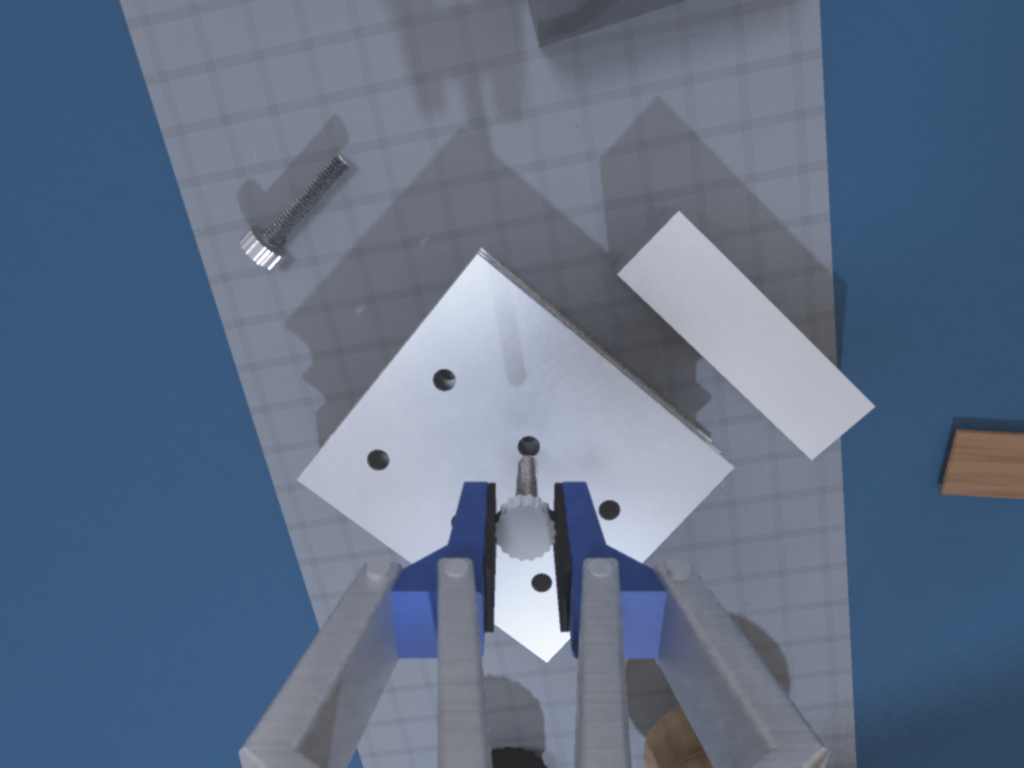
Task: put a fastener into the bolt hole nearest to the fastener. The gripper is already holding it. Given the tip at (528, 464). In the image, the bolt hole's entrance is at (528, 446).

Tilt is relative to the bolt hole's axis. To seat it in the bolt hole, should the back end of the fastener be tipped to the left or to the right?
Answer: right
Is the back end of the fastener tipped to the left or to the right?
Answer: left
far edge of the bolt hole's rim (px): (529, 457)
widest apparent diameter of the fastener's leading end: 20 px
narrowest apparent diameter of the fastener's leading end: 18 px
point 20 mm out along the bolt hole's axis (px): (530, 469)
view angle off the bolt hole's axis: 19.4°
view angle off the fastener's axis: 21.5°
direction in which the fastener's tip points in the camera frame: [0.04, -0.25, 0.97]
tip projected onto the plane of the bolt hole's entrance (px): (526, 446)
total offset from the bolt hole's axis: 0.6 mm
